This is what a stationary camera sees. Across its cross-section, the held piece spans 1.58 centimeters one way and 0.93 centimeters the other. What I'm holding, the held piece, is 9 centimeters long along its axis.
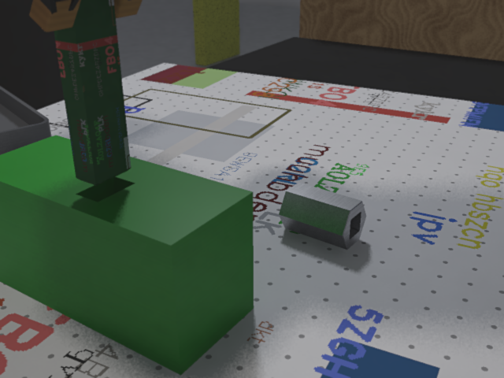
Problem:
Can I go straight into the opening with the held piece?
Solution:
Yes. It's lined up and straight, so guide it straight in.
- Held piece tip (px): (104, 175)
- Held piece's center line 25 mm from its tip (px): (95, 103)
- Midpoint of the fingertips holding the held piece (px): (86, 15)
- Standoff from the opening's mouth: 4.8 mm
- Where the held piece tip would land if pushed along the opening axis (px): (106, 188)
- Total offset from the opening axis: 0.0 mm
